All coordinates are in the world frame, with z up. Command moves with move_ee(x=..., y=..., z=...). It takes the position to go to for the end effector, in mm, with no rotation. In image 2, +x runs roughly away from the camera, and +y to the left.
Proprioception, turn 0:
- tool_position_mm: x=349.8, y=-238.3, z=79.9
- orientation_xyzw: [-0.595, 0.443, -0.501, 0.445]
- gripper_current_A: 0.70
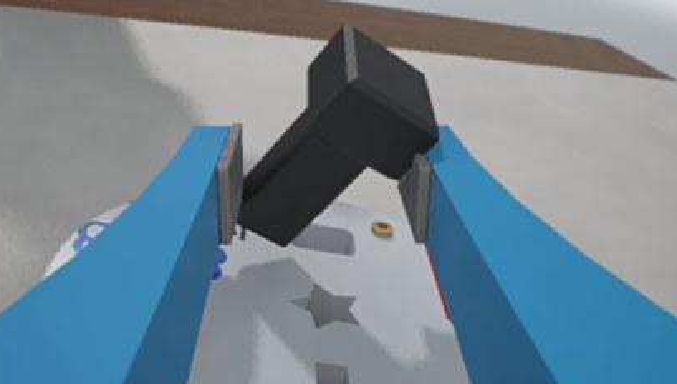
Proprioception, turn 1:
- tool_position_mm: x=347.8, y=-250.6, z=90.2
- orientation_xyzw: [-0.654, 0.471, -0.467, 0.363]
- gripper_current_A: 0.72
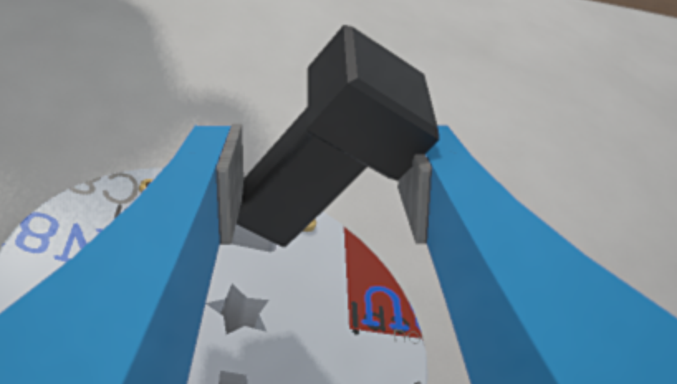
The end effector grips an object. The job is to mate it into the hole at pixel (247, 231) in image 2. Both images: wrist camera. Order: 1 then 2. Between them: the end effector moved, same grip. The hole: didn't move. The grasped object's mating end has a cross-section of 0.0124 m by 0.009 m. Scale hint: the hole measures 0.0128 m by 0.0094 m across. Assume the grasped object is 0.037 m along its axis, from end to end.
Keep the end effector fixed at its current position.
move_ee(x=347.8, y=-250.6, z=90.2)

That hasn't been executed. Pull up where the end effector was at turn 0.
x=349.8, y=-238.3, z=79.9
